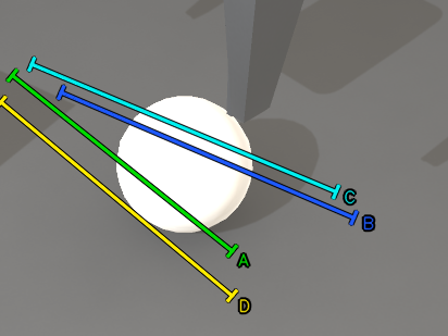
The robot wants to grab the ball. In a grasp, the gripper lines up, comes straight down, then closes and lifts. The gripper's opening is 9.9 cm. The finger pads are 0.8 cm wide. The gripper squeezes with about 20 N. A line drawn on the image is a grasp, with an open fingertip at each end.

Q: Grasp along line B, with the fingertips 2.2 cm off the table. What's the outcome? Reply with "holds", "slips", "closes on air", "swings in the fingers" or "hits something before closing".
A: holds
